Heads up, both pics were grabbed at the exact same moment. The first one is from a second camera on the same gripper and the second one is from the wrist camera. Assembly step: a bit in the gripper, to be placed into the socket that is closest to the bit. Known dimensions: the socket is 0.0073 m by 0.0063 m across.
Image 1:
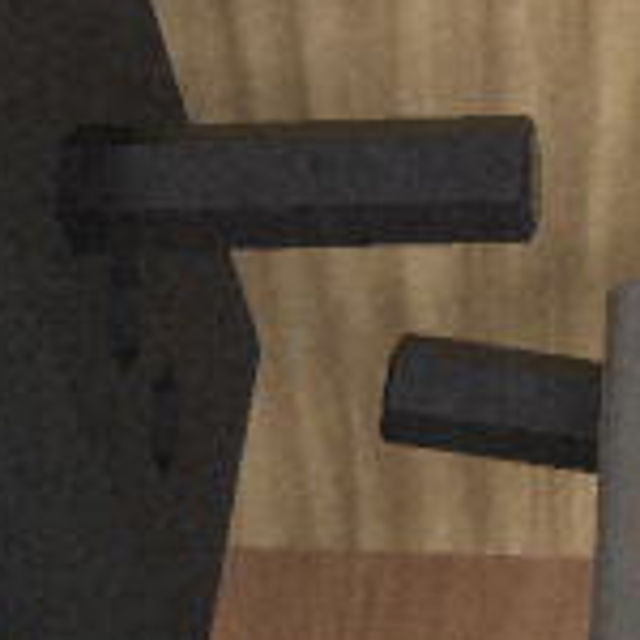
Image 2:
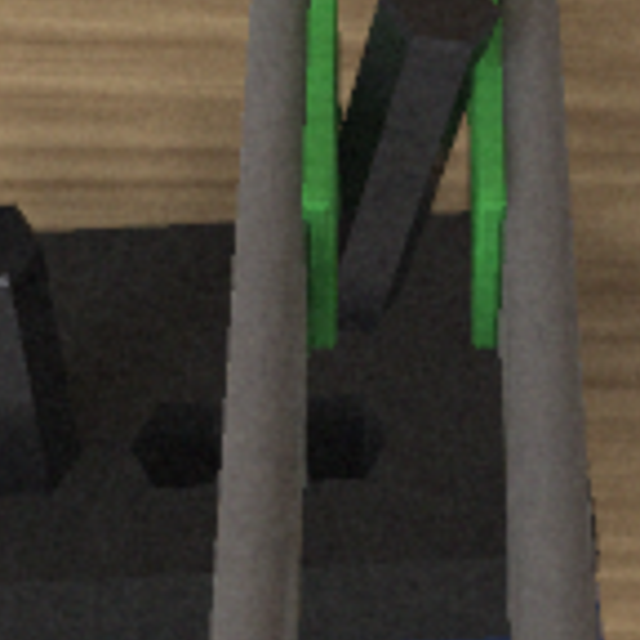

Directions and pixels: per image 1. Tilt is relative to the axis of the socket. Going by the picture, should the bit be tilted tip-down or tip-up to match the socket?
tip-down

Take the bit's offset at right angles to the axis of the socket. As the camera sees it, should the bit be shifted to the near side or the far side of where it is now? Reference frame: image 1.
the near side

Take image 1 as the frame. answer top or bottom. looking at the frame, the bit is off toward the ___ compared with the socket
top

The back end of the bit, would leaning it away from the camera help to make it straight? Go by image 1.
No

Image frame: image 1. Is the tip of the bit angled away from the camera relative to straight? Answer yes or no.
no

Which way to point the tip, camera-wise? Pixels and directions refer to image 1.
Away from the camera.
